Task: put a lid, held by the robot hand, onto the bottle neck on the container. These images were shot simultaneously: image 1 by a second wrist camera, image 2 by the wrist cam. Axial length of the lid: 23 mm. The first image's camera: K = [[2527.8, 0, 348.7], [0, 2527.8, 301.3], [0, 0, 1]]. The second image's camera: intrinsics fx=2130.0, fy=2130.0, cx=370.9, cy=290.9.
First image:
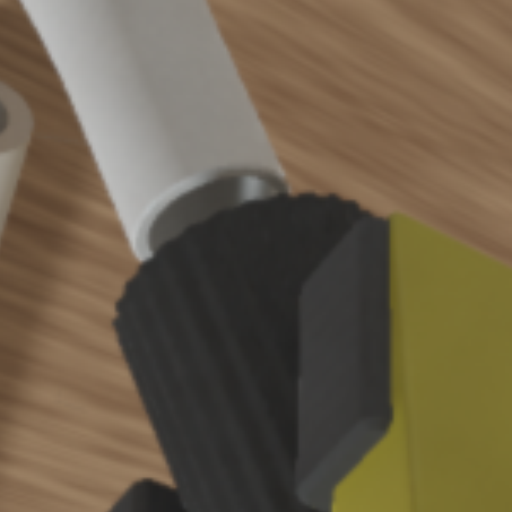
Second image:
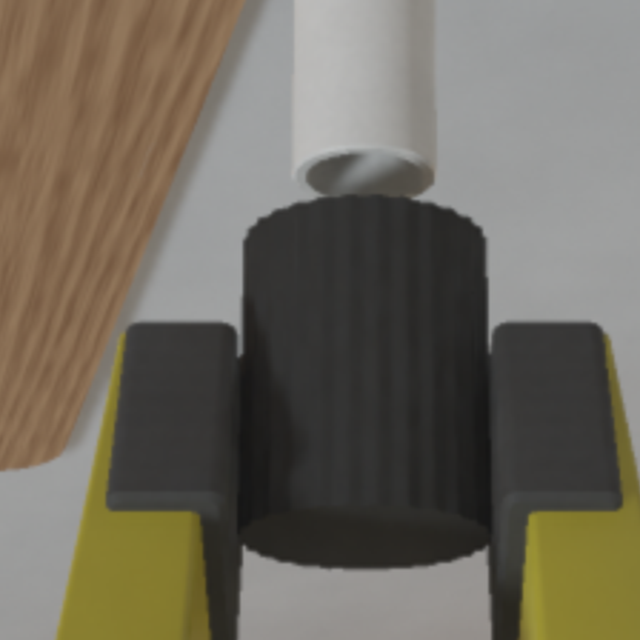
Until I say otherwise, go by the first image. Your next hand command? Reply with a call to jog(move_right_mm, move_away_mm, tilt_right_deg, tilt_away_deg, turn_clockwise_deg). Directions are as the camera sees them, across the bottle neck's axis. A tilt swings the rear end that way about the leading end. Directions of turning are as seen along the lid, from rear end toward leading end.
jog(-0.5, -0.5, 0, 0, 0)
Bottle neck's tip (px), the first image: (212, 221)
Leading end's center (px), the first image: (248, 283)
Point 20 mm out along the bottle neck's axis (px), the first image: (321, 469)
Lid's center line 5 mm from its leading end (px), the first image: (275, 344)
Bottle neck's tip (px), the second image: (364, 178)
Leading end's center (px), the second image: (365, 243)
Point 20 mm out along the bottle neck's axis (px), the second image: (364, 426)
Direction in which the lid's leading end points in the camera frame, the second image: [0.00, -0.93, 0.37]
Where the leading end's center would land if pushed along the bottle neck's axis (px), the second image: (365, 181)
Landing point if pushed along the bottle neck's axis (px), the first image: (221, 221)
